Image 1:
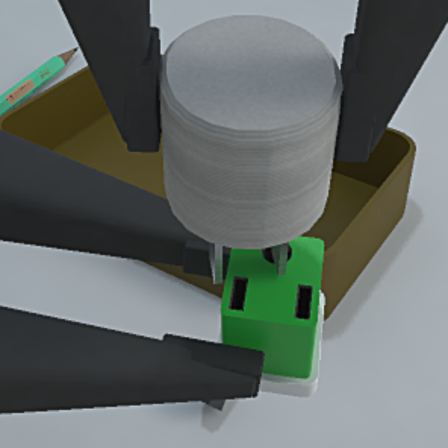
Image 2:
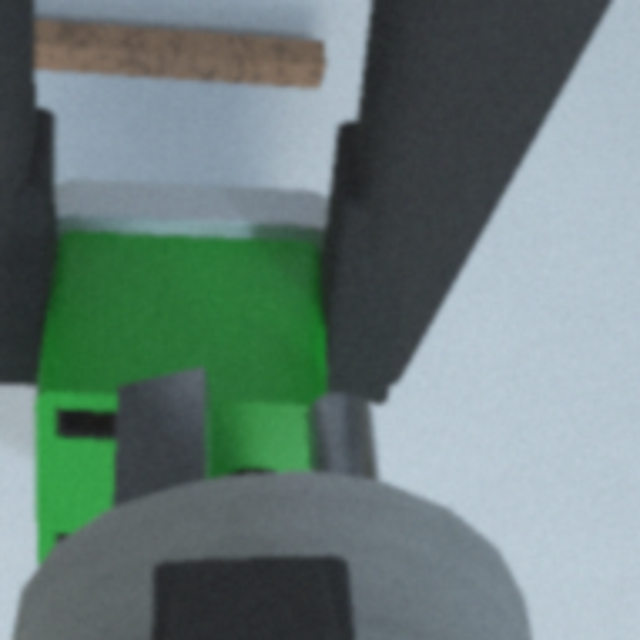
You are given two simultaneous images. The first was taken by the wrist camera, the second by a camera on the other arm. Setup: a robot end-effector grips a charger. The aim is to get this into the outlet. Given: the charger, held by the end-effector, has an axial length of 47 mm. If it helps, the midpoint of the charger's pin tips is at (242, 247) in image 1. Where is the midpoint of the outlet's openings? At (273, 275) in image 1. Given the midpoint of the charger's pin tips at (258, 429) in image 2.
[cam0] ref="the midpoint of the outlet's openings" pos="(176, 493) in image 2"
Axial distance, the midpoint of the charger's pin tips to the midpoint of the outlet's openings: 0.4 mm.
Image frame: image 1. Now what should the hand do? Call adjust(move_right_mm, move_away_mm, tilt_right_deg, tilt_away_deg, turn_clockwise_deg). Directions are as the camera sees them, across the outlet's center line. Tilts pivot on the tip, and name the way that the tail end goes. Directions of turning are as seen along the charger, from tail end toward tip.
adjust(6.5, -6.3, -1, -2, 18)
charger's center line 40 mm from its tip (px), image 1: (248, 101)
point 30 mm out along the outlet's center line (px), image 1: (279, 174)
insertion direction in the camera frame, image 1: [0.03, 0.71, 0.70]
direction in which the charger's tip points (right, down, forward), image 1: [0.01, 0.73, 0.69]
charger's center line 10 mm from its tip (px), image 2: (262, 531)
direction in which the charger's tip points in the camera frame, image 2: [0.06, -0.64, 0.77]
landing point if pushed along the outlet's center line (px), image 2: (258, 426)
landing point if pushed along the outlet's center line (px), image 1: (242, 248)
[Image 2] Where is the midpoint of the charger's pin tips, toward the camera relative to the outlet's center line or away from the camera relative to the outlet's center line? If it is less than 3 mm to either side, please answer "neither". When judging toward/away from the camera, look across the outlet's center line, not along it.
toward
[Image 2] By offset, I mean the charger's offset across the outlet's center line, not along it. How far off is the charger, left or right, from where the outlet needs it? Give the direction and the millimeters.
6 mm right
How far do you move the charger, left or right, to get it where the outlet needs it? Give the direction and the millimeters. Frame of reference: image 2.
6 mm left
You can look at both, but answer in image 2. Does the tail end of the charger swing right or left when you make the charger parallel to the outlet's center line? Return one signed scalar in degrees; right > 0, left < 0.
-1.8
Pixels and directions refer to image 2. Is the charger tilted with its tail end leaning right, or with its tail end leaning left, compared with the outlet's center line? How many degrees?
right, 1.8 degrees
